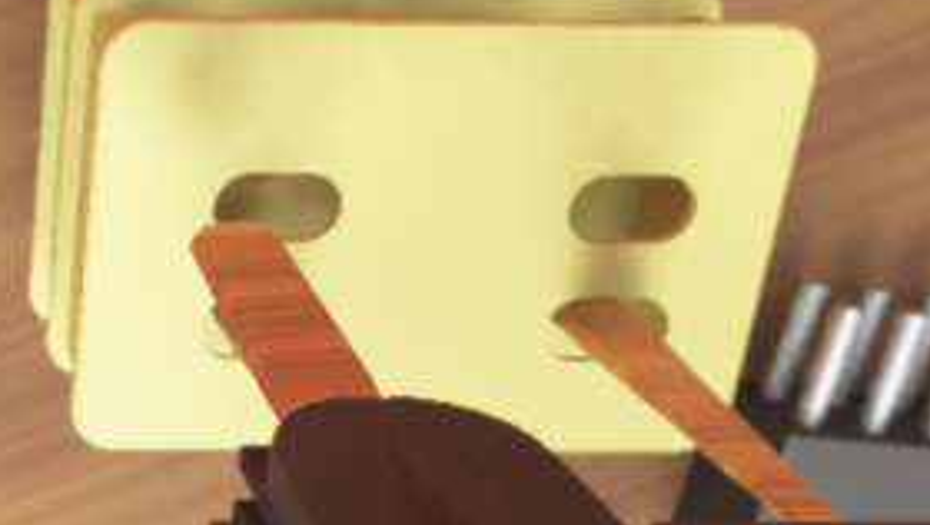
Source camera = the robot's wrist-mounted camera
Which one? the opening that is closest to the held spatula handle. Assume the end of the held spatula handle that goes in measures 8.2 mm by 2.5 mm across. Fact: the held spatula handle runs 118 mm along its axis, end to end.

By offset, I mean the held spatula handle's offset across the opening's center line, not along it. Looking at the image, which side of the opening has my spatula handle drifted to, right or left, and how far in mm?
Left, 7.4 mm
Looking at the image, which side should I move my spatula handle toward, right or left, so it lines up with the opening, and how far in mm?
Right, 7.4 mm
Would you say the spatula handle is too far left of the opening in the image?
Yes
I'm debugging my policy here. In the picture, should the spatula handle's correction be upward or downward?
Downward
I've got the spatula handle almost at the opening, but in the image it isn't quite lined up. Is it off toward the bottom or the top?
top
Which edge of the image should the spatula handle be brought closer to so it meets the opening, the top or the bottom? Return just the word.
bottom
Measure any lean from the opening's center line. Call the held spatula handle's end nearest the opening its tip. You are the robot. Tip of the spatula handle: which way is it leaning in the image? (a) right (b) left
a
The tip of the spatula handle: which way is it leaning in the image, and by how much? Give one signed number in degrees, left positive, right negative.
-3°
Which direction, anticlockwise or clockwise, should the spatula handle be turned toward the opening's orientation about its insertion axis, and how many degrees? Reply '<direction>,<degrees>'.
clockwise,7
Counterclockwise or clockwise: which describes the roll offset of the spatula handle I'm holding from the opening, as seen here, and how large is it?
Counterclockwise, 7°.
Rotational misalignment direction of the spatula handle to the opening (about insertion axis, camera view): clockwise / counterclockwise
counterclockwise
